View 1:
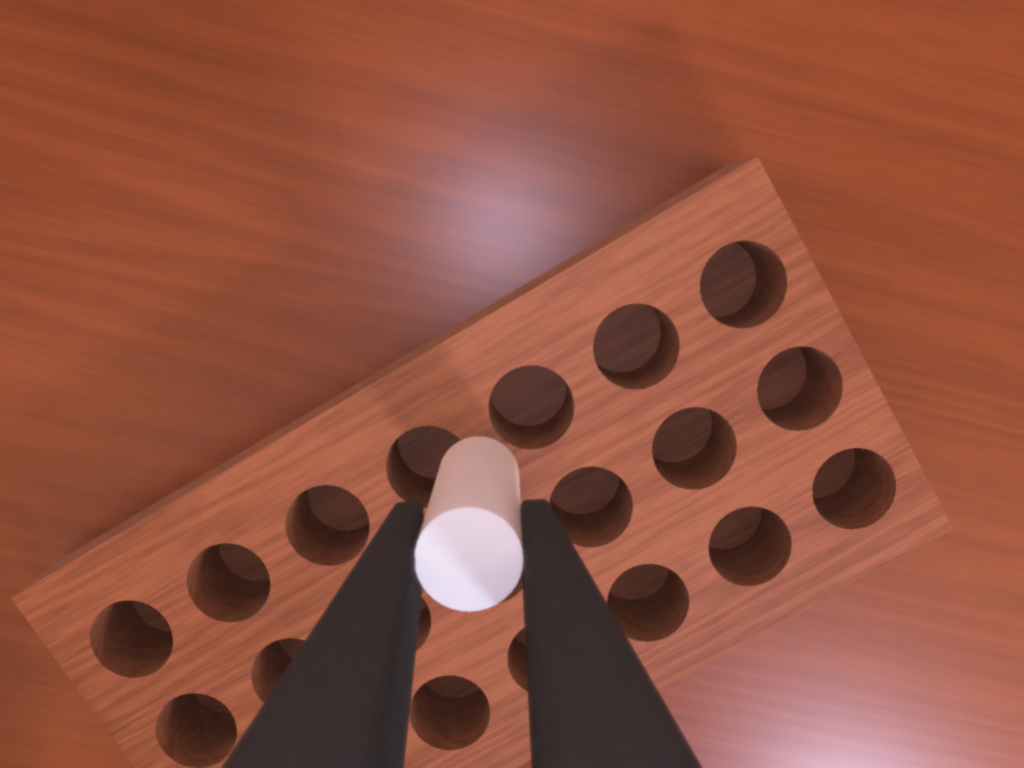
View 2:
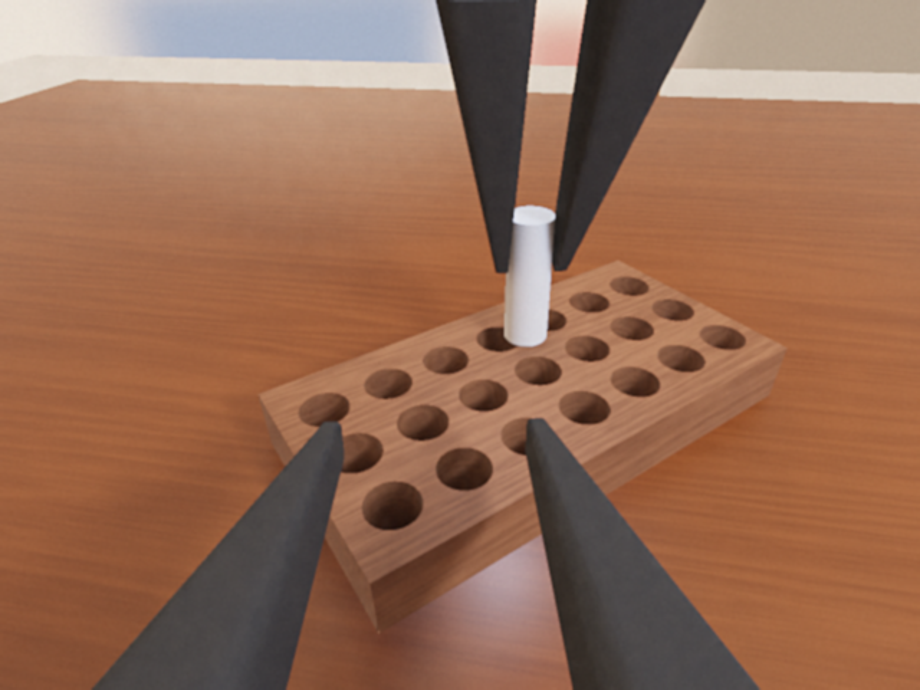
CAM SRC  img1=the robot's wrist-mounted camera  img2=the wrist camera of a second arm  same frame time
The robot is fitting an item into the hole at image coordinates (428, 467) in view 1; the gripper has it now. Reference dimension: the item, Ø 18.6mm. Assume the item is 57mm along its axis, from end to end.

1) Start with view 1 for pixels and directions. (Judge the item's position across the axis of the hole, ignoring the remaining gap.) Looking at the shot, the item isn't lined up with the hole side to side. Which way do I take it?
Left
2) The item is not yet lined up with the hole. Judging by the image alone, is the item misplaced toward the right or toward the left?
Toward the right
